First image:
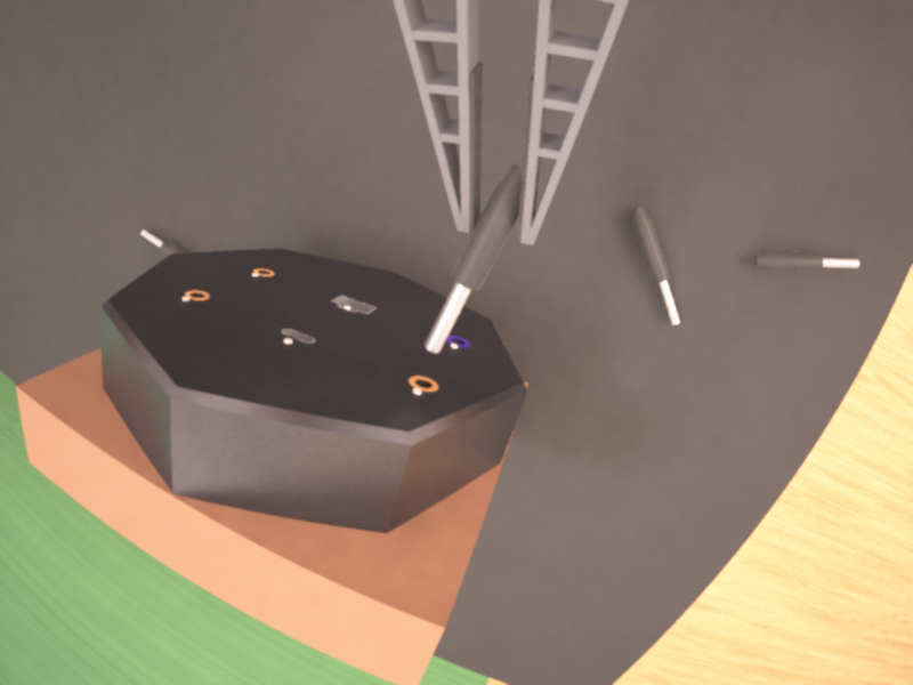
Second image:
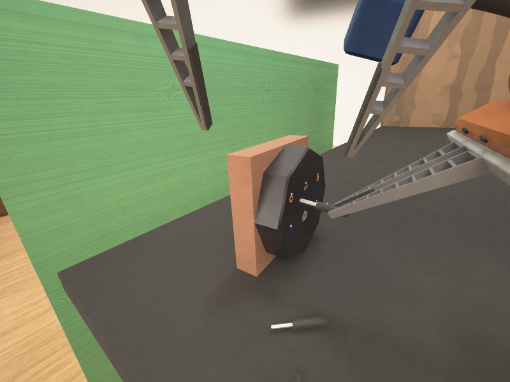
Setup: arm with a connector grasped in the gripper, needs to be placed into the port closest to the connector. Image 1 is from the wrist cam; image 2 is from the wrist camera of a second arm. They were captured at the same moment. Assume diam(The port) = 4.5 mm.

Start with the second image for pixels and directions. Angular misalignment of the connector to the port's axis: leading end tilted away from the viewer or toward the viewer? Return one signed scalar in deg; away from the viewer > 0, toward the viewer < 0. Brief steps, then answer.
If it were straight, the connector would be seen about 69° from end-on
It's seen about 59° from end-on
Its tail end leans 69 - 59 = 10° toward the viewer, so its leading end points away from the viewer
=> +10
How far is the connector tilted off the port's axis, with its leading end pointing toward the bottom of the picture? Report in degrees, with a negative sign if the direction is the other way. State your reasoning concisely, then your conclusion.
Leading end at (300, 200)
30 mm back along its center line: (330, 209)
If it were straight, that would be at (333, 206)
The difference has a component of 2.8 px toward the bottom of the picture
At about 1.19 px/mm, that's 2.8 / 1.19 = 2.4 mm
Its tail end leans asin(2.4 / 30) = 5° that way, so its leading end points toward the top of the picture
=> -5
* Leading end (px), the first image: (431, 349)
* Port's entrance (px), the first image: (423, 383)
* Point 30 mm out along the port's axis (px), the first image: (457, 263)
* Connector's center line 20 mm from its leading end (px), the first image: (469, 274)
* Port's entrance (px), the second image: (291, 198)
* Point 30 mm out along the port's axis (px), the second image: (322, 205)
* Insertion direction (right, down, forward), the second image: [-0.83, -0.17, 0.54]
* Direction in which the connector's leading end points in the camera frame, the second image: [-0.71, -0.23, 0.67]
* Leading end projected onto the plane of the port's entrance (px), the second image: (291, 198)
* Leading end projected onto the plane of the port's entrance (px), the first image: (421, 383)
